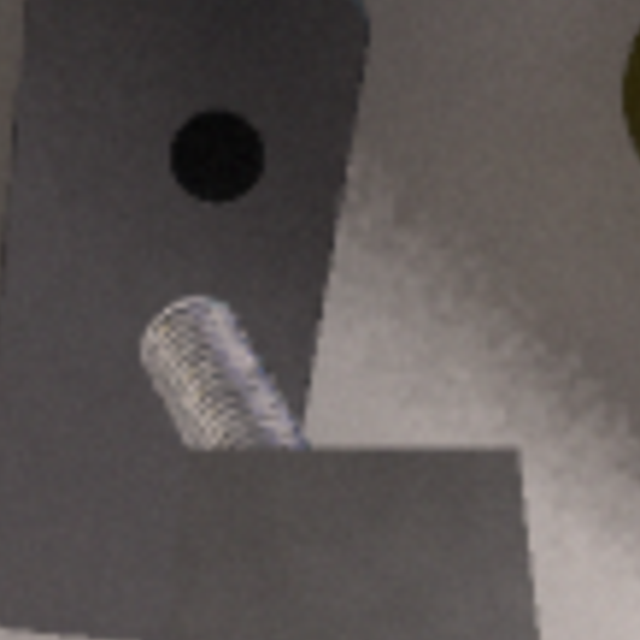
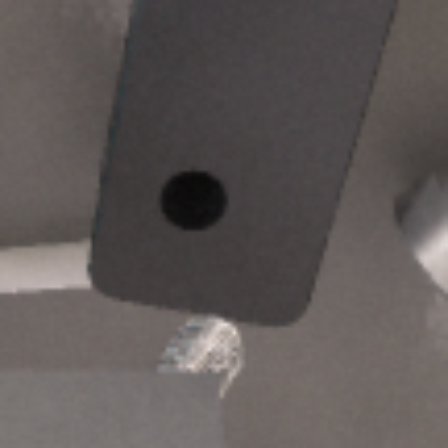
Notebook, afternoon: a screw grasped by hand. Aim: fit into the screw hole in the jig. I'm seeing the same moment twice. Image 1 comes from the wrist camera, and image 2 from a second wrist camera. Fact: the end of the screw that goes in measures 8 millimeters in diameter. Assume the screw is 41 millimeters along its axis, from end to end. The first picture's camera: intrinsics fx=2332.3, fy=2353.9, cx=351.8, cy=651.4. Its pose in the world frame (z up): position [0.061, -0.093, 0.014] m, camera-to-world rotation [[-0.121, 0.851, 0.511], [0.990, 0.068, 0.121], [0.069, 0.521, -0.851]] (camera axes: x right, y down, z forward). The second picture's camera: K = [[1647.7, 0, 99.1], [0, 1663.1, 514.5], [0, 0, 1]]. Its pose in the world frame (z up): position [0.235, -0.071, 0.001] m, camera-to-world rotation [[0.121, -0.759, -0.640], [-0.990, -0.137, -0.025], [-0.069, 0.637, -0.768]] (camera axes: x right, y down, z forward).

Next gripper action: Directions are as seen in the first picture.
Swing the screw's rear end 16° to the left and 9° nearer to the camera, pivoting on its tip. Shift the screw 2.8 mm to the right and 1.7 mm nearer to the camera. Then slide it straight in.
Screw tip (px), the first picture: [190, 340]
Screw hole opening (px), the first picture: [217, 157]
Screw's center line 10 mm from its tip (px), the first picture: [229, 411]
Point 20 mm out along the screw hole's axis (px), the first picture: [222, 241]
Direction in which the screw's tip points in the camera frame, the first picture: [-0.34, -0.62, 0.71]
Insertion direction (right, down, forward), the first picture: [-0.07, -0.52, 0.85]
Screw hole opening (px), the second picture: [193, 201]
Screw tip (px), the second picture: [211, 347]
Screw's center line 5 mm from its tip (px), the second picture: [198, 365]
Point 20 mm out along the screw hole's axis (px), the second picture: [189, 284]
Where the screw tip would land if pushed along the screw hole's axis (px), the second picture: [216, 189]
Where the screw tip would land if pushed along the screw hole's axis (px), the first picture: [186, 176]
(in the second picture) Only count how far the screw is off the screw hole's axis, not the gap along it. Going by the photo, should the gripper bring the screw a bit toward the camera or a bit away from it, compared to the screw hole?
A bit away from the camera, 1.7 mm.
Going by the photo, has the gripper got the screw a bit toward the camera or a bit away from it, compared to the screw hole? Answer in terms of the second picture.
A bit toward the camera, 1.7 mm.
